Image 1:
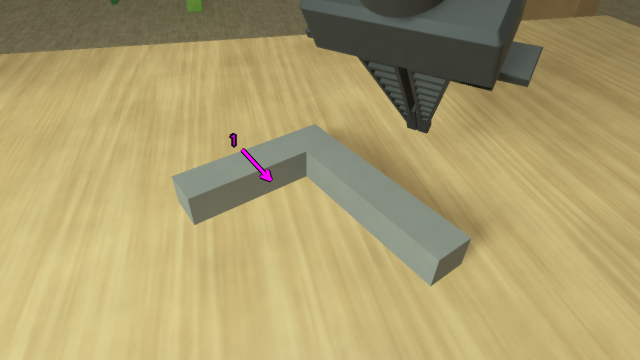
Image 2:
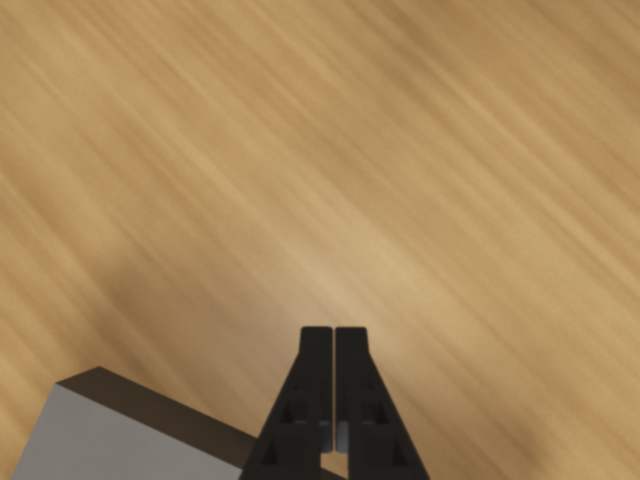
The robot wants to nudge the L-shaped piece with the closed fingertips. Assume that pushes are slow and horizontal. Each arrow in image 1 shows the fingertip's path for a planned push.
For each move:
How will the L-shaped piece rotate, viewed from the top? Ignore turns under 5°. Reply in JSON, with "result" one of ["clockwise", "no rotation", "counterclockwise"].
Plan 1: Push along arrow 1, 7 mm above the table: {"result": "counterclockwise"}
